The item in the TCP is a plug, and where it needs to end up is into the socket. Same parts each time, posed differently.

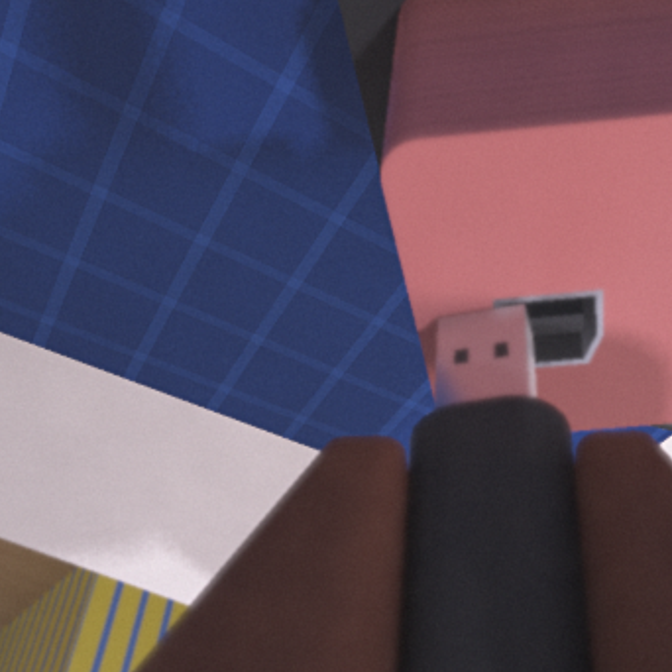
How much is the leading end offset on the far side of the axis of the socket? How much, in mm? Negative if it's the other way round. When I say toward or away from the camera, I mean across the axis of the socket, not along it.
0.2

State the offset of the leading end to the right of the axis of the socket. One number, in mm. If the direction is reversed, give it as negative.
-5.8

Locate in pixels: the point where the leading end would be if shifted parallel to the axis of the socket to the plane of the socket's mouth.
(489, 336)

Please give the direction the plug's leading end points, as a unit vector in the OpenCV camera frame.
[-0.03, -0.77, 0.64]

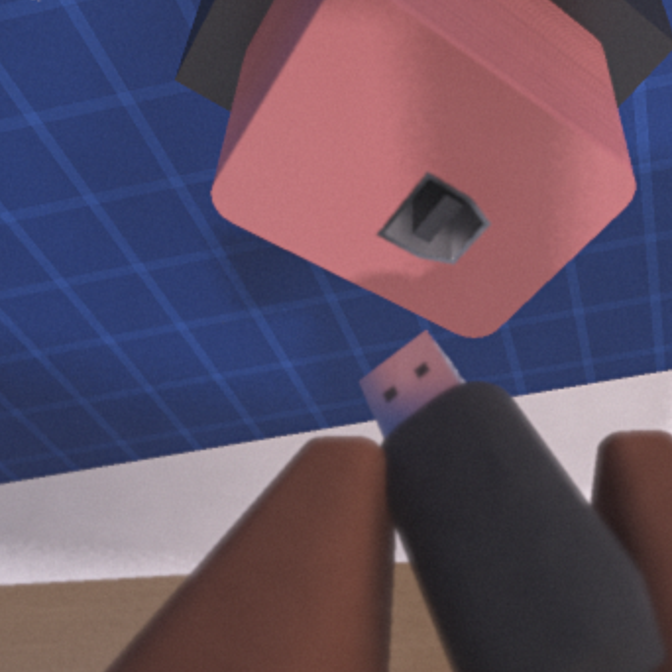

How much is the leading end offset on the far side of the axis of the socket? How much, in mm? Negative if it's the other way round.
3.8

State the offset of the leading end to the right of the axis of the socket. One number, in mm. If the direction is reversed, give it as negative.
-2.4

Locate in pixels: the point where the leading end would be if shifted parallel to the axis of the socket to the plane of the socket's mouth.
(415, 251)

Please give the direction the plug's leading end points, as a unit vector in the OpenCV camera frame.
[-0.34, -0.51, 0.79]

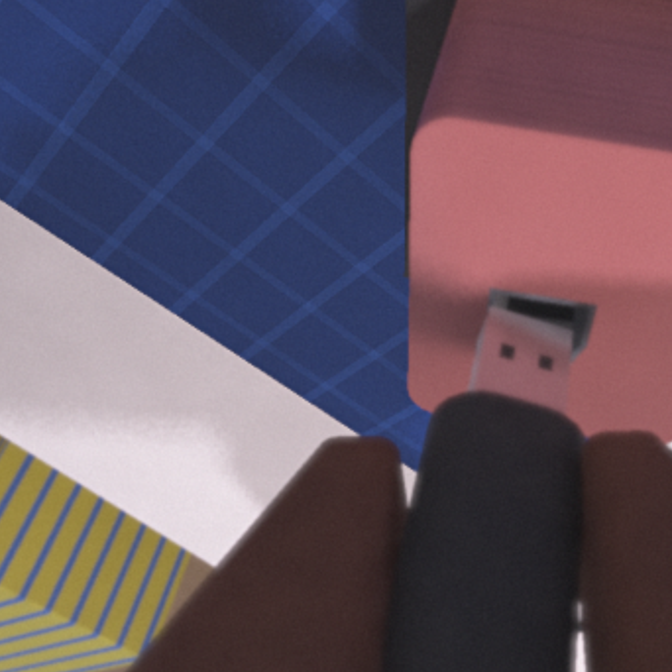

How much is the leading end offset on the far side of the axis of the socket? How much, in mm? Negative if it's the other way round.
0.7

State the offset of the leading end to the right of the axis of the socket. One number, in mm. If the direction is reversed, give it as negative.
-1.4

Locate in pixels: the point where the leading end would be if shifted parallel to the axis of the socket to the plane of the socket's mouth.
(522, 334)

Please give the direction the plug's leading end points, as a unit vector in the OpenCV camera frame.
[0.10, -0.72, 0.68]

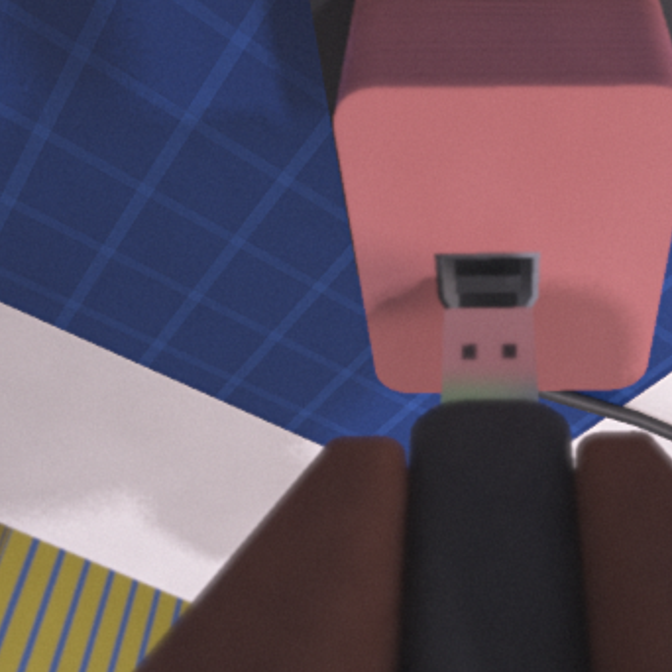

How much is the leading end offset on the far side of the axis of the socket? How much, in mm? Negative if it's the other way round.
0.0

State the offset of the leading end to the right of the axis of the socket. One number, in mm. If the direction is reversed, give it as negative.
0.0

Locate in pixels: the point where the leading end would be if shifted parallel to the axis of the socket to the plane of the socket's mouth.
(488, 289)

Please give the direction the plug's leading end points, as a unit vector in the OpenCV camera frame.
[-0.03, -0.78, 0.62]

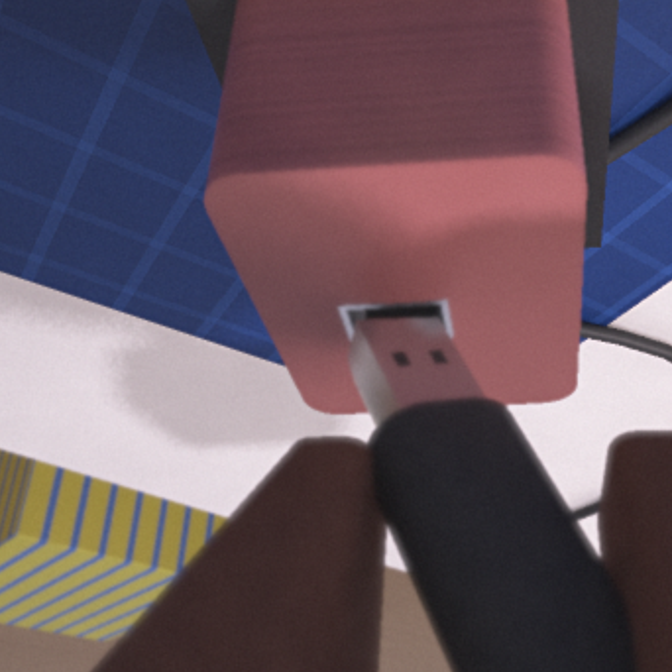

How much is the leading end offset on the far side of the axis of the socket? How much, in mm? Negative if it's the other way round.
-1.2

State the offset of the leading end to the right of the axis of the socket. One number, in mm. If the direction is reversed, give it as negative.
-1.0

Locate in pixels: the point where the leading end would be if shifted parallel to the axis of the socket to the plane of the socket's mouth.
(389, 324)

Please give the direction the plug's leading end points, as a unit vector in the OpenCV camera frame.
[-0.42, -0.70, 0.57]
